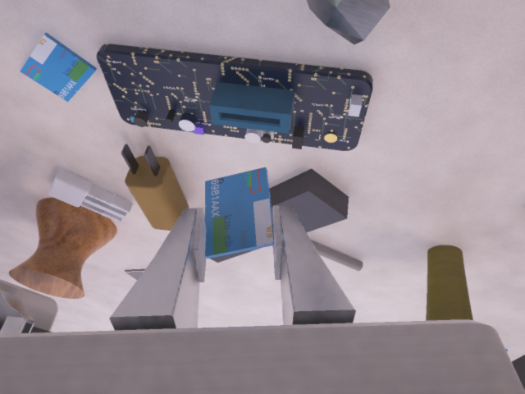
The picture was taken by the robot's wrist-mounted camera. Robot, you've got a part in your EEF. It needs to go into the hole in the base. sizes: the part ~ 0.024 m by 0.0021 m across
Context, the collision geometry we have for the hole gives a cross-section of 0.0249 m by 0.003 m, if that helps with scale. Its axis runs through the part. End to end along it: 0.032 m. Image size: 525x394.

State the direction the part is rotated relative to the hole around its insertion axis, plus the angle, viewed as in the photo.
counterclockwise, 15°
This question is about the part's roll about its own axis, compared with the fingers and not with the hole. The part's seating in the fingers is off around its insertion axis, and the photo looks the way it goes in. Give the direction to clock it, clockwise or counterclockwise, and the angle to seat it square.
clockwise, 16°
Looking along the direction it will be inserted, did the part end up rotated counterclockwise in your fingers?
Yes
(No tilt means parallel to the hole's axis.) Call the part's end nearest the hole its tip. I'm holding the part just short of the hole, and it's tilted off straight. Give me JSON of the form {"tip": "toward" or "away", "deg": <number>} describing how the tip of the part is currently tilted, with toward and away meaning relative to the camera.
{"tip": "away", "deg": 5}
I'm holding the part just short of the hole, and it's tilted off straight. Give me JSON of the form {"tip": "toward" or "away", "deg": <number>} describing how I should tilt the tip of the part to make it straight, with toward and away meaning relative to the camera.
{"tip": "toward", "deg": 5}
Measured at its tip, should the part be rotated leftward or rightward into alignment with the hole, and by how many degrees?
Rightward, 13°
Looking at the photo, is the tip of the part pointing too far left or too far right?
It's pointing too far left.
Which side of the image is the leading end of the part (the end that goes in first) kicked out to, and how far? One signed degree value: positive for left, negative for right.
13°
